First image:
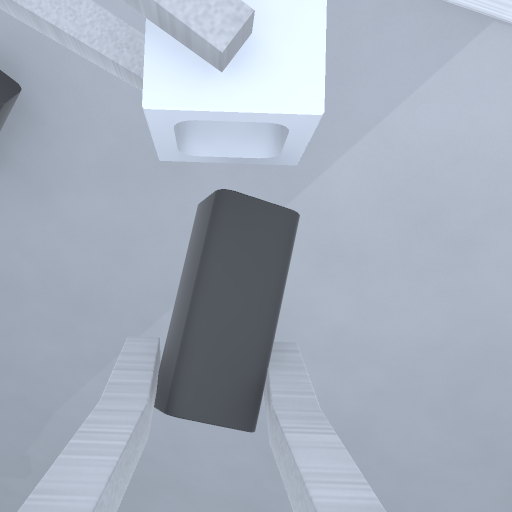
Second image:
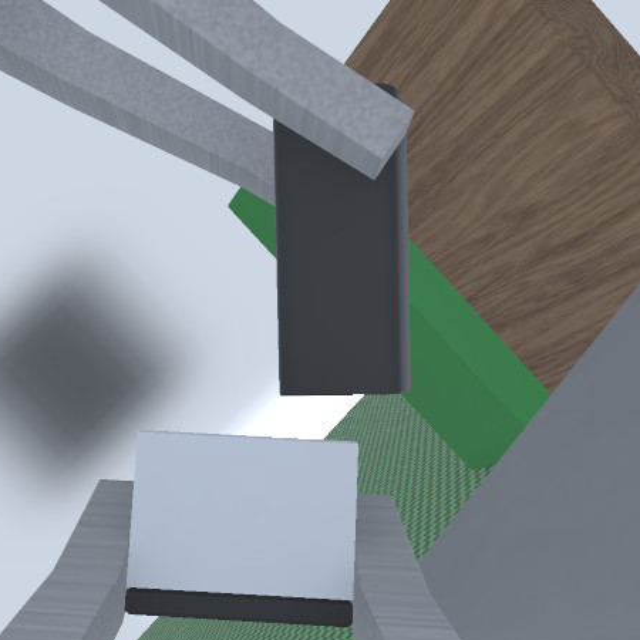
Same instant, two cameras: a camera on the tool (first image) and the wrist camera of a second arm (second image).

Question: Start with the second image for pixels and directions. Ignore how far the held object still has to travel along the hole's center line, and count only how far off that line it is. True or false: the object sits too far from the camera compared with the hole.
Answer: True
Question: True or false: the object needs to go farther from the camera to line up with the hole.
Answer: False
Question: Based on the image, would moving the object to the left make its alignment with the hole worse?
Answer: No
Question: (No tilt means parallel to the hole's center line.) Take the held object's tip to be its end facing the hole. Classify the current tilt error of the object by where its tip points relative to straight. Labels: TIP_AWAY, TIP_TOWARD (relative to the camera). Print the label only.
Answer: TIP_AWAY
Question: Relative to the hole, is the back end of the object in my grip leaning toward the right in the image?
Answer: No
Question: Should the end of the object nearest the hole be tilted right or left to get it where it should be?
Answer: left
